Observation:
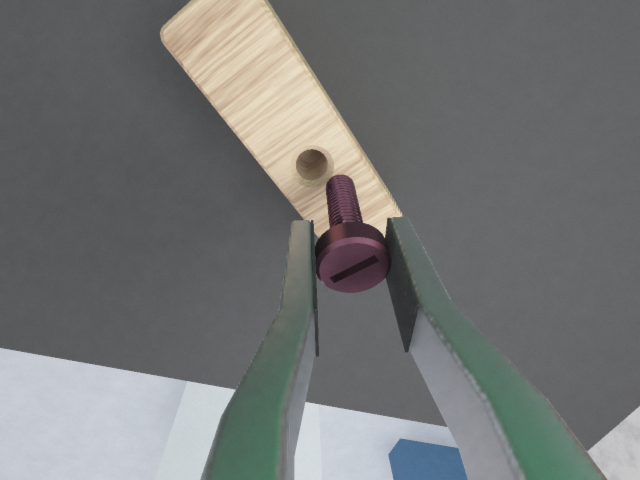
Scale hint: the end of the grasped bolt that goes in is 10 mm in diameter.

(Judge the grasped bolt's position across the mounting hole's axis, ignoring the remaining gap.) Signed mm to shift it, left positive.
8.2 mm

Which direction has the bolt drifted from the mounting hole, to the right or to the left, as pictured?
It has drifted to the right.

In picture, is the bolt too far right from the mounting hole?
Yes

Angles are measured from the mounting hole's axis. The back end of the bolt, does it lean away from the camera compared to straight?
Yes

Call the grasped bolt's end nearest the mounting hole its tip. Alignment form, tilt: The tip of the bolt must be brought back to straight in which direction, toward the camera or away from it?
The tip must be brought back 9° away from the camera.

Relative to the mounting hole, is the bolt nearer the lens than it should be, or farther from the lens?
Farther

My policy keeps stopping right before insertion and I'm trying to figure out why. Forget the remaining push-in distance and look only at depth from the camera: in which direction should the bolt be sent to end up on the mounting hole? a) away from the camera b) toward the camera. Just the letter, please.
b

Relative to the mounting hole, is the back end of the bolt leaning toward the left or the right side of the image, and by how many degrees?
Toward the left side, 2 degrees

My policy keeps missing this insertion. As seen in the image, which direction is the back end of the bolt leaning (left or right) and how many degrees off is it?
Left, 2 degrees
